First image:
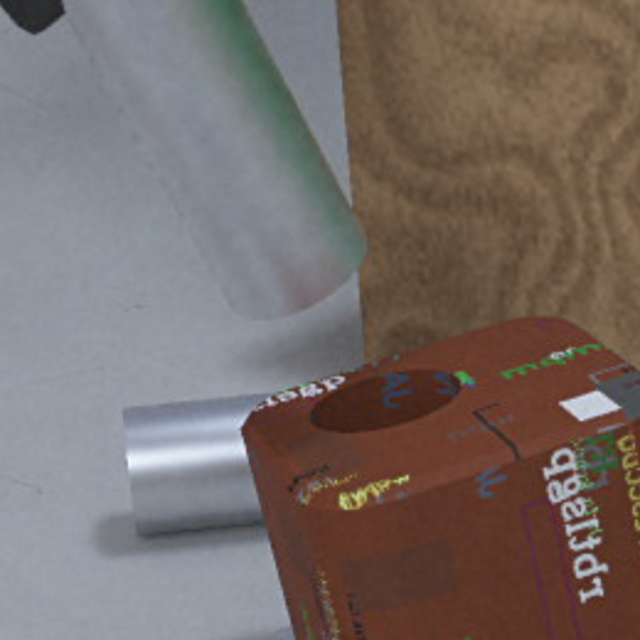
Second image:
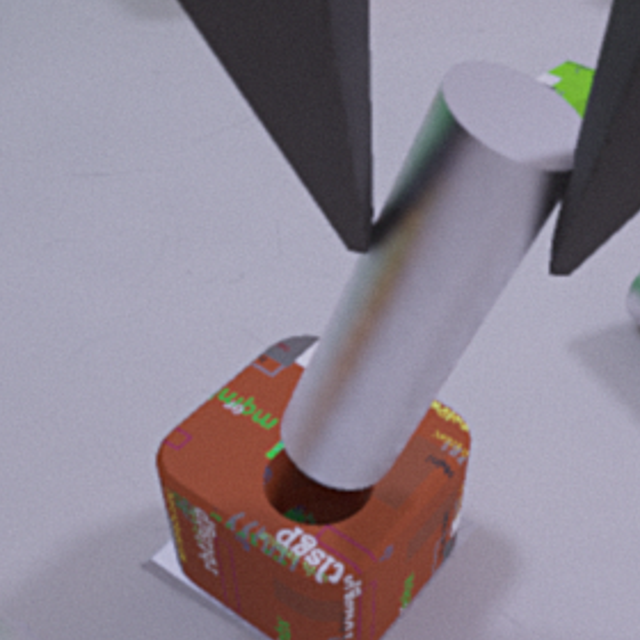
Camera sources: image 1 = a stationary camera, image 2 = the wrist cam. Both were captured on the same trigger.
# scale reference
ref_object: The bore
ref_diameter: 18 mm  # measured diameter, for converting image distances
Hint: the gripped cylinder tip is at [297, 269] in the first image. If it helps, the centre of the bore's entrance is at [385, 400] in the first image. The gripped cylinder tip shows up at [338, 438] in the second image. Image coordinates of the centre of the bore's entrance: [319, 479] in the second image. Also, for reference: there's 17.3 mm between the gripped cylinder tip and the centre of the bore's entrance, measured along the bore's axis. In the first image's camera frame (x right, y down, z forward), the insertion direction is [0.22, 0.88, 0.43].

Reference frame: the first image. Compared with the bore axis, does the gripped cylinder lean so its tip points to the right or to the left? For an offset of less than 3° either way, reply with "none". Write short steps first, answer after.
Tip at [297, 269]
30 mm back along its center line: [179, 53]
If it were straight, that would be at [233, 10]
The difference has a component of 62.1 px to the left
At about 9.28 px/mm, that's 62.1 / 9.28 = 6.7 mm
Its rear end leans asin(6.7 / 30) = 13° that way, so its tip points to the right
=> Right

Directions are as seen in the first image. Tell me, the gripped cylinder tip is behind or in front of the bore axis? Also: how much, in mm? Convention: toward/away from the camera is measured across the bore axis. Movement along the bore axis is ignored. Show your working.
The first image: tip at [297, 269], bore at [385, 400]
The second image: tip at [338, 438], bore at [319, 479]
Let g be the gap along the axis, d the offset away from the first image's camera, and s the offset to the right in the first image
s ≈ -6.2 mm
In the first image it looks 16.6 mm out along the axis: 0.94 g + 0.34 d = 16.6
In the second image it looks 3.0 mm across the axis (right is positive): -0.79 d - 0.61 s = 3.0
Solving: g = 17.3 mm, d = 1.0 mm
=> 1.0 mm behind

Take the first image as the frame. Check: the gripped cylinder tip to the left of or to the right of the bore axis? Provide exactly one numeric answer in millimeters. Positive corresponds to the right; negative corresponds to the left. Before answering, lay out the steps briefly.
Tip at [297, 269], bore at [385, 400]
Gap along the axis ≈ 17.3 mm
Pushed straight in, it lands at [331, 410]
Its miss has a component of 54.3 px to the left
Scale that way ≈ 8.7 px/mm
Offset = 54.3 / 8.7 = 6.2 mm
=> -6.2

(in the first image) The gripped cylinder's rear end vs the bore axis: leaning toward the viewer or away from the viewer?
Toward
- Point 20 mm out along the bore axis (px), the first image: [346, 236]
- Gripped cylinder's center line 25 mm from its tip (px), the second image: [401, 325]
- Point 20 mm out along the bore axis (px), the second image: [316, 398]
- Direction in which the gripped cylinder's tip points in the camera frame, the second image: [-0.38, 0.60, 0.70]
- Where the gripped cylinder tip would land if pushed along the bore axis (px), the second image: [338, 507]

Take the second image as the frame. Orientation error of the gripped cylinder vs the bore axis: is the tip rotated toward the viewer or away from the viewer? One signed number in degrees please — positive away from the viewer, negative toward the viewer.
+2
